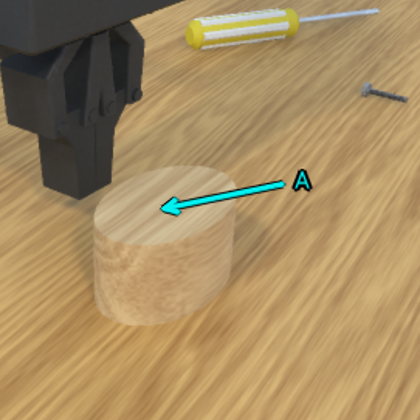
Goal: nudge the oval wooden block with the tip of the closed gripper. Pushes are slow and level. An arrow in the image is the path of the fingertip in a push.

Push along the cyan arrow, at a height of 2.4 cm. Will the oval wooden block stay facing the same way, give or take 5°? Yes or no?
No
